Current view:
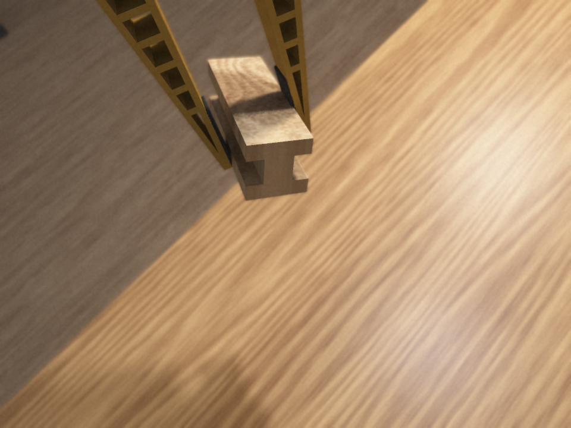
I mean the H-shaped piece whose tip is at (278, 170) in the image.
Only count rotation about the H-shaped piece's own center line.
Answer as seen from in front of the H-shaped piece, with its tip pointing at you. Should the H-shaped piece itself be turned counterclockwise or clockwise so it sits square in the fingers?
Counterclockwise

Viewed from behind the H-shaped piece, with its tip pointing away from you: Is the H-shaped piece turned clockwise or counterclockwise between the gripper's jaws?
Counterclockwise
